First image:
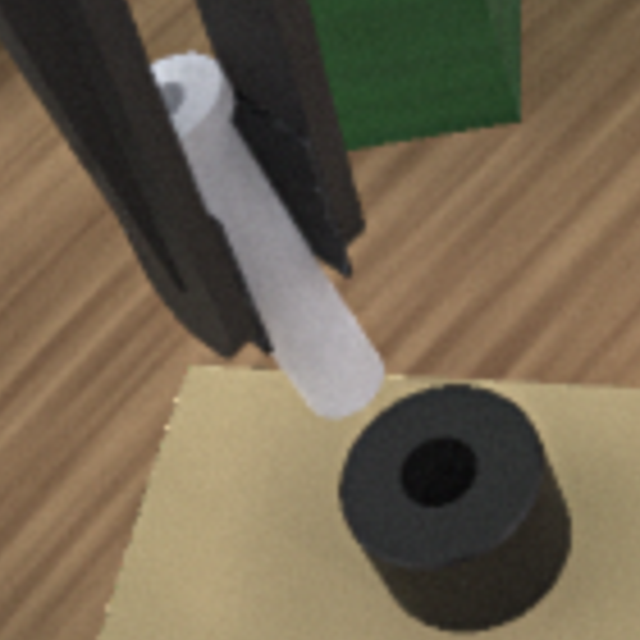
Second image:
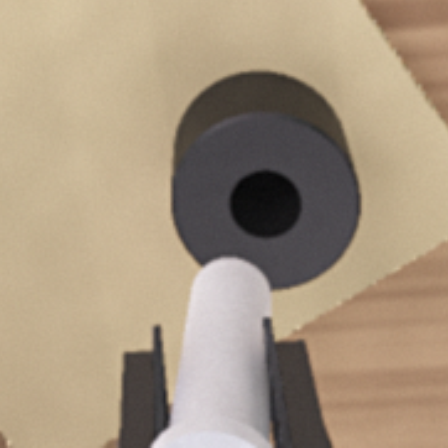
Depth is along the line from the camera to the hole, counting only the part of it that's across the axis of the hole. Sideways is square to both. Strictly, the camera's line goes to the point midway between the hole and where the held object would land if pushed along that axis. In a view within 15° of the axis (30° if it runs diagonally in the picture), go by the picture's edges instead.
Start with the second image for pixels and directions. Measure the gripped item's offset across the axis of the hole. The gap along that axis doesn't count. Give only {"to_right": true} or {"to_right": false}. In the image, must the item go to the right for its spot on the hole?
{"to_right": true}
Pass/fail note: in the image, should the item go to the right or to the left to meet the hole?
To the right
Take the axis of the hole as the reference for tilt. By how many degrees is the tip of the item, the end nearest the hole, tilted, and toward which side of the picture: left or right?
3° to the right
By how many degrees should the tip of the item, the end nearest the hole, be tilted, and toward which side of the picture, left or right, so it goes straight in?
3° to the left
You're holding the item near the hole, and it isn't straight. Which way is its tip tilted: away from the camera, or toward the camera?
away
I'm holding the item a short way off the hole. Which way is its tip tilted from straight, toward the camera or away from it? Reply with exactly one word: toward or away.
away
